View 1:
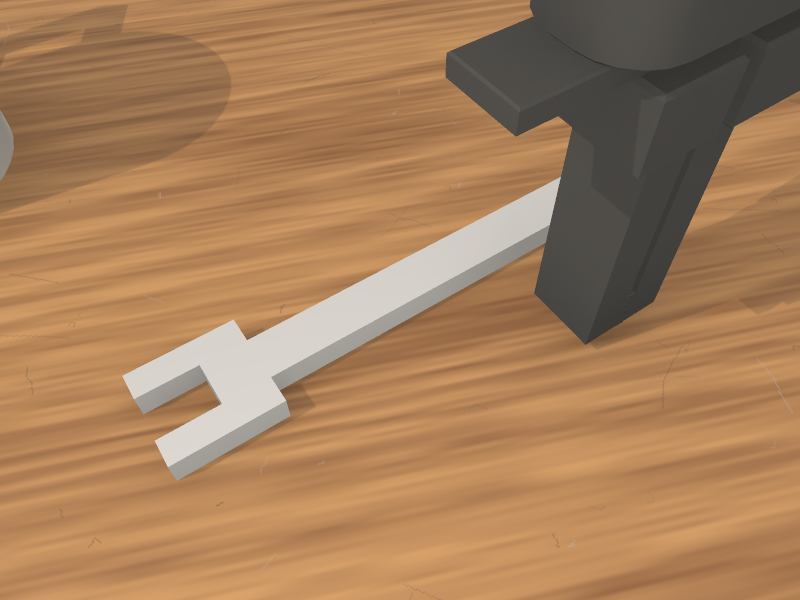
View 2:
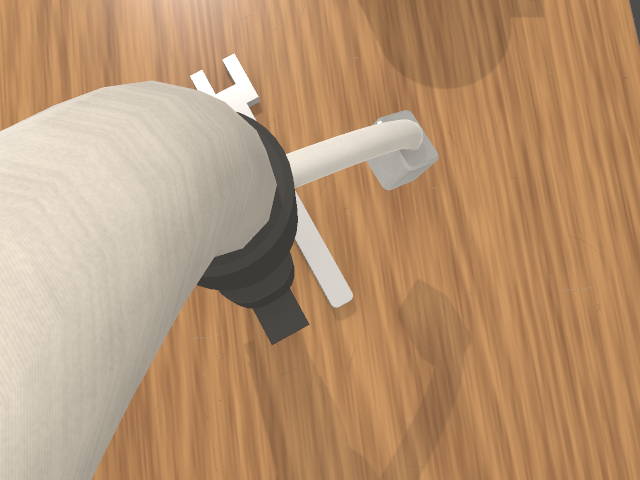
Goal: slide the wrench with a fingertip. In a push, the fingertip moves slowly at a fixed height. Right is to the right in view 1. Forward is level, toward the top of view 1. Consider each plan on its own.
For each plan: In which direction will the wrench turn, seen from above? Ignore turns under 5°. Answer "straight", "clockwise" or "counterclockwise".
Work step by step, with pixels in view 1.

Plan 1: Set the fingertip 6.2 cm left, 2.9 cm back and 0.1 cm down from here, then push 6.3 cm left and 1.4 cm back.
Center of mass: (396, 293)
Path: (391, 381) to (161, 428)
Looking along the push, its line passes 3.0 cm left of the center of mass.
Pushing on the left turns it clockwise.
Answer: clockwise

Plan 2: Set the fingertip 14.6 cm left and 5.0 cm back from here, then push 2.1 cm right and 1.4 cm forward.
Center of mass: (396, 293)
Path: (78, 450) to (166, 403)
Looking along the push, its line passes 0.4 cm left of the center of mass.
That leaves almost no lever to turn it.
Answer: straight
